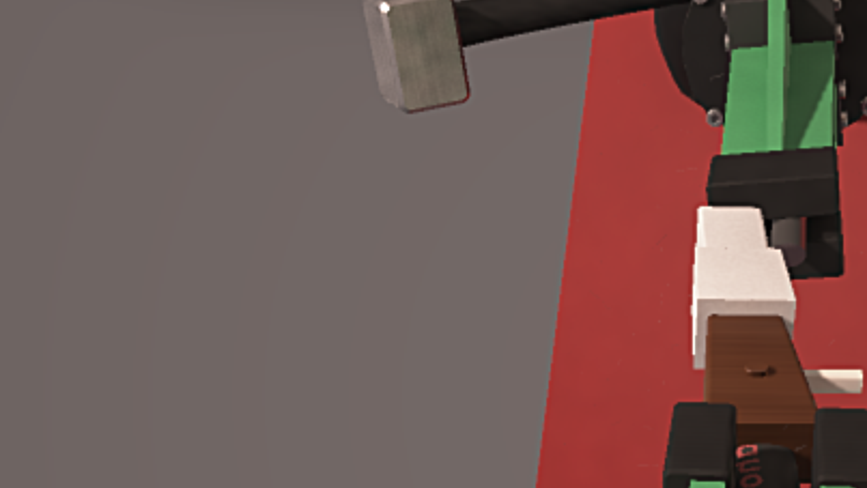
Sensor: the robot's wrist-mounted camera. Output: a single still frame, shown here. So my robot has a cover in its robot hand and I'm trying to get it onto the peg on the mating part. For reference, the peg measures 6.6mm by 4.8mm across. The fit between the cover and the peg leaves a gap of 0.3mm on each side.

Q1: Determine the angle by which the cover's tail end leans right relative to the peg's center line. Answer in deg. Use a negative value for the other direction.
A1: +7
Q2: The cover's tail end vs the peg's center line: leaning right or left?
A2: right
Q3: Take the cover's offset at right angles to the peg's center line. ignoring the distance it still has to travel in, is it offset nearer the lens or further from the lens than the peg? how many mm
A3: nearer the lens, 7 mm
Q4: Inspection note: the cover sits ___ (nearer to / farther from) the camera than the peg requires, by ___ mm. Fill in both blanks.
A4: Nearer to, 7 mm
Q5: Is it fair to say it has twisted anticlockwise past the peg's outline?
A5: No
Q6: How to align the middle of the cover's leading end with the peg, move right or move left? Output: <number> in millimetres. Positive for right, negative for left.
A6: +11
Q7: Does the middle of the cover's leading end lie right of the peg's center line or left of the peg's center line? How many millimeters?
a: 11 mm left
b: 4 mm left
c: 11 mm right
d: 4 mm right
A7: a
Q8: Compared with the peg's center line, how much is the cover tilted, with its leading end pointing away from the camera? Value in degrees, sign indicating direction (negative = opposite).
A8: -4
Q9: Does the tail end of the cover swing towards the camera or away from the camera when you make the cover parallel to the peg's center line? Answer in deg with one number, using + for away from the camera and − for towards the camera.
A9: -4
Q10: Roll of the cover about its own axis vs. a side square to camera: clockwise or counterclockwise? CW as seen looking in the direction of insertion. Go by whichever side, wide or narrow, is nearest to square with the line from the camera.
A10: clockwise
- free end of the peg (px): (787, 255)
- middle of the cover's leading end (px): (728, 230)
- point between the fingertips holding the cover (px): (773, 482)
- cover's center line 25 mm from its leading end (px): (739, 302)
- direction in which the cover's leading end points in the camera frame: [-0.09, -0.57, 0.82]
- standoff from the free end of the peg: 7 mm
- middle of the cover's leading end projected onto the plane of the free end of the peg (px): (730, 215)
